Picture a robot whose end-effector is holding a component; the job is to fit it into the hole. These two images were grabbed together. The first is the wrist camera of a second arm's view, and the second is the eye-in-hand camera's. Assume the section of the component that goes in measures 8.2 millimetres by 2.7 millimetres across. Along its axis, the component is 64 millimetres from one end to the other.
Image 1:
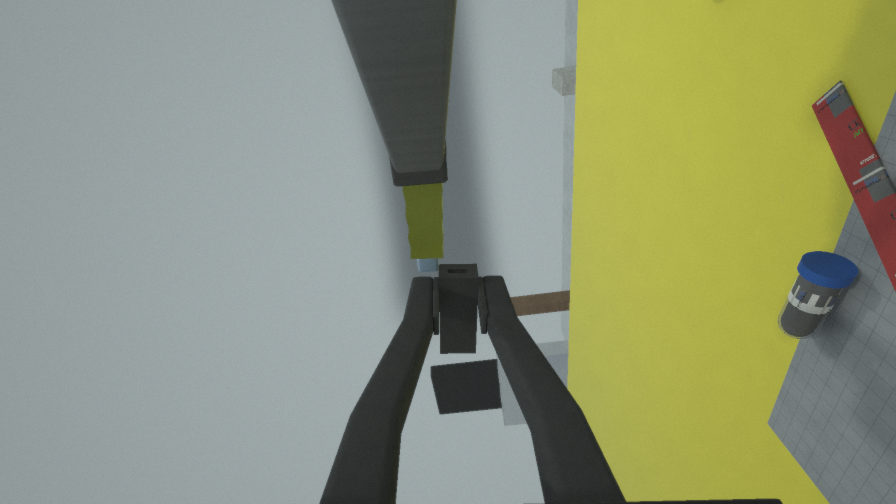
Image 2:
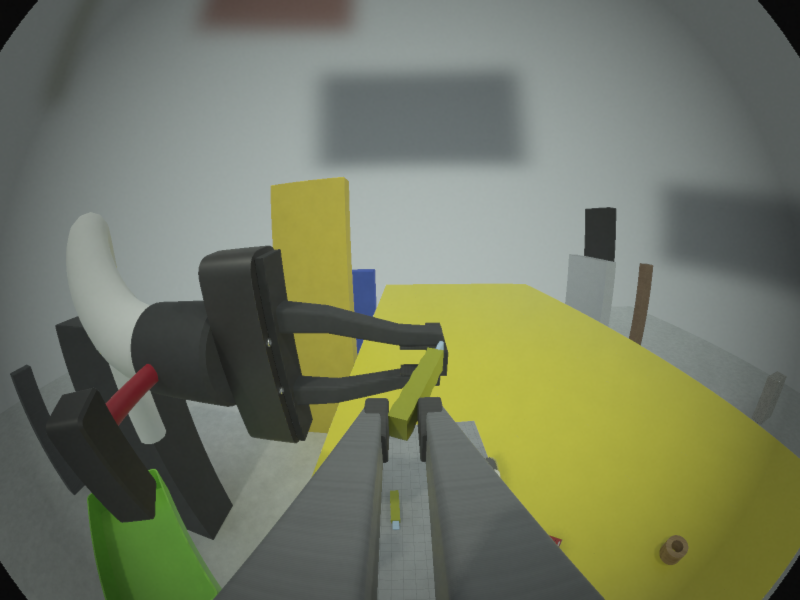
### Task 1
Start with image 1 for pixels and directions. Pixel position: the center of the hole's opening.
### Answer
(458, 270)

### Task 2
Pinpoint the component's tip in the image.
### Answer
(428, 269)

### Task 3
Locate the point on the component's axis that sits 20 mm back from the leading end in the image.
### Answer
(426, 237)

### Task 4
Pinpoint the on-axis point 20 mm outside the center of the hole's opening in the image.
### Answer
(458, 226)

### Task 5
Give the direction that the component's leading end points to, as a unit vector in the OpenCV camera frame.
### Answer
[0.00, 0.61, 0.79]

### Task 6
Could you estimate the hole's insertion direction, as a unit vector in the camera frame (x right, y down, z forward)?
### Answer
[0.01, 0.85, 0.52]

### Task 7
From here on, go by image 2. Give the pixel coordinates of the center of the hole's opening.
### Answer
(438, 365)

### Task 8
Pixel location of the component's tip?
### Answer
(441, 347)

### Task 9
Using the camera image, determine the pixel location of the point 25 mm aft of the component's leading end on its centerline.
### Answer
(428, 372)

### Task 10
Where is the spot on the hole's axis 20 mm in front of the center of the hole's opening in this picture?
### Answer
(443, 386)

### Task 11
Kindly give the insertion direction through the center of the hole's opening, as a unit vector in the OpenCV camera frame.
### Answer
[0.01, -0.37, 0.93]

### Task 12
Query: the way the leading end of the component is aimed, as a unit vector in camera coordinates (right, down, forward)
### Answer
[0.37, -0.36, 0.86]

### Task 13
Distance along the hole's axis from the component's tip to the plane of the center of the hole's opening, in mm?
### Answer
0.6 mm

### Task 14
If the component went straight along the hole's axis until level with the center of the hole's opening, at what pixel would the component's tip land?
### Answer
(441, 346)

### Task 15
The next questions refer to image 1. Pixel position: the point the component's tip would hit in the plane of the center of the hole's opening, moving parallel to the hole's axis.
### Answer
(428, 270)

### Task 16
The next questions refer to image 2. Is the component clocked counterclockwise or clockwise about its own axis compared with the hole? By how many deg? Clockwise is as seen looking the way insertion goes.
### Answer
0°

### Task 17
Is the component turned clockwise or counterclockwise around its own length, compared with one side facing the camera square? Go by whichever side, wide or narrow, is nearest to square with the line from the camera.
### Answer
counterclockwise

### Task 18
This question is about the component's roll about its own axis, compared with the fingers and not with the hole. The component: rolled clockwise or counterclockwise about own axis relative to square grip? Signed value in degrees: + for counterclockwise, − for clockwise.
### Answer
0

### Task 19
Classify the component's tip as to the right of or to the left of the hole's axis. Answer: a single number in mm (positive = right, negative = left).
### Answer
3.4

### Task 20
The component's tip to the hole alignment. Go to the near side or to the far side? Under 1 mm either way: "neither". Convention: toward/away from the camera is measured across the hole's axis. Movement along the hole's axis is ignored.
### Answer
far side

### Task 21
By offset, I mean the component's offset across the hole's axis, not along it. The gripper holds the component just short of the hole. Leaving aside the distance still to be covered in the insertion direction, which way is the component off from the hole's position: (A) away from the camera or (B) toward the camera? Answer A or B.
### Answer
B

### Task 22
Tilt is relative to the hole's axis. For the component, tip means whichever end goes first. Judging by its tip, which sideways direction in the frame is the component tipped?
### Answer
Right
